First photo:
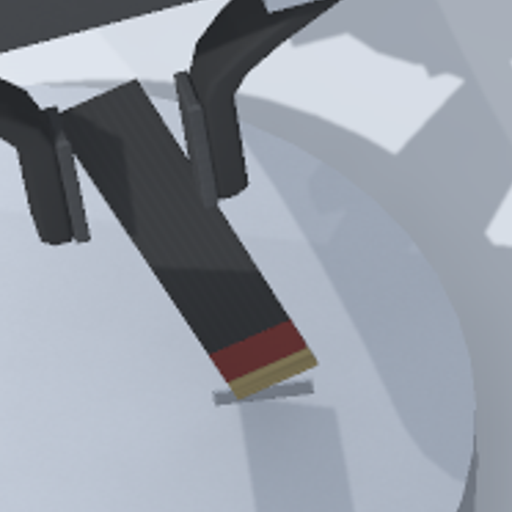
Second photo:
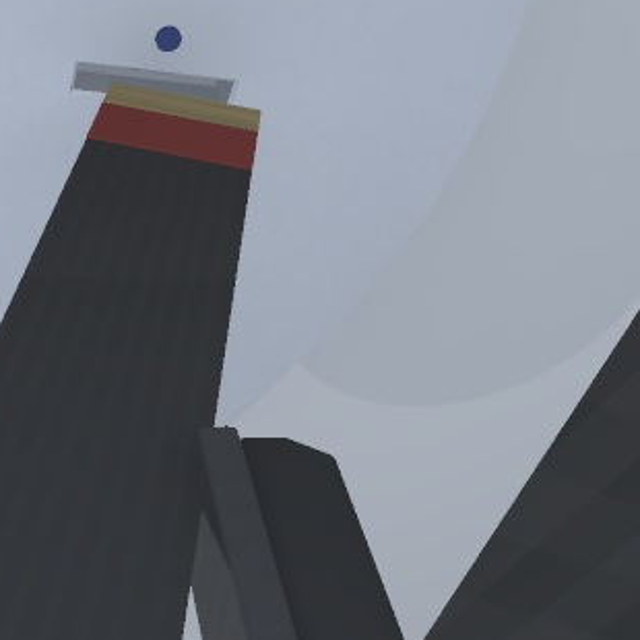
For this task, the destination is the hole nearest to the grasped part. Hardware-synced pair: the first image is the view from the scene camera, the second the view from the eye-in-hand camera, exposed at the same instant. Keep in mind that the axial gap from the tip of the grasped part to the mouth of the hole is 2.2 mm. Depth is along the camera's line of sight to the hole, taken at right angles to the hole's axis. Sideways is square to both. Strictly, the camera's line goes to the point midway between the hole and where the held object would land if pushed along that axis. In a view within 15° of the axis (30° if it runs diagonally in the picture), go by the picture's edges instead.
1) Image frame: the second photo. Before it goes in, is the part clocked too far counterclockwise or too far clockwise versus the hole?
counterclockwise

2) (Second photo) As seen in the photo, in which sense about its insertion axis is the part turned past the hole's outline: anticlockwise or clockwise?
anticlockwise
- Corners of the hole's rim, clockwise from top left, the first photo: (214, 391), (310, 379), (312, 392), (216, 404)
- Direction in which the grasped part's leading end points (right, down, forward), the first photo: [0.31, 0.56, 0.77]
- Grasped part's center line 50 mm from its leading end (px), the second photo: (35, 593)
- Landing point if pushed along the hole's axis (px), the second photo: (178, 90)

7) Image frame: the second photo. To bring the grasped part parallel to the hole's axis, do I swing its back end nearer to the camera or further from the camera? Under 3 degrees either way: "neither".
Further
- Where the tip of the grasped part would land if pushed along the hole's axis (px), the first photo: (278, 390)
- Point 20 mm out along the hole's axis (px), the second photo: (215, 224)
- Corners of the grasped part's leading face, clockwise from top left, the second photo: (111, 82), (261, 110), (257, 123), (109, 95)

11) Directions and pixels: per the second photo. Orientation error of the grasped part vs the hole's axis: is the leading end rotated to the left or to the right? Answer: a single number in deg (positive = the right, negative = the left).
16

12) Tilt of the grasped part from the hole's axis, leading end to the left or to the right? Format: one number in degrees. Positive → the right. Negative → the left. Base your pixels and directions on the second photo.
16
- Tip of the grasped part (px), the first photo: (277, 379)

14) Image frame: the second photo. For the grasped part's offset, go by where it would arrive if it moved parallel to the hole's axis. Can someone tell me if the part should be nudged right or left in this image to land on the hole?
It should be nudged left.

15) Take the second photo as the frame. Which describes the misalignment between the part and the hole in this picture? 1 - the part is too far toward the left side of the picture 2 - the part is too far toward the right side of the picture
2

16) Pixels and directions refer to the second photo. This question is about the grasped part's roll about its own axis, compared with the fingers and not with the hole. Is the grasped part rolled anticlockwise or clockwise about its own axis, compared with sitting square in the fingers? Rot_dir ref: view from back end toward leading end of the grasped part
Clockwise
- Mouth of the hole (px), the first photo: (263, 392)
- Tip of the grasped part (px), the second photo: (184, 102)
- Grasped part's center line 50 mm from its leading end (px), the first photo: (125, 147)
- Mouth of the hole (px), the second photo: (154, 87)

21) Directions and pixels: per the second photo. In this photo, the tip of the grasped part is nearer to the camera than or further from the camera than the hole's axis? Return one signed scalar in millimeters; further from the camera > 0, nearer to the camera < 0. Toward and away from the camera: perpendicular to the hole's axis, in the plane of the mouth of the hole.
1.2

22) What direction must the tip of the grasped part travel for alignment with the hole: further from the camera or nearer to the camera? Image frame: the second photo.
Nearer
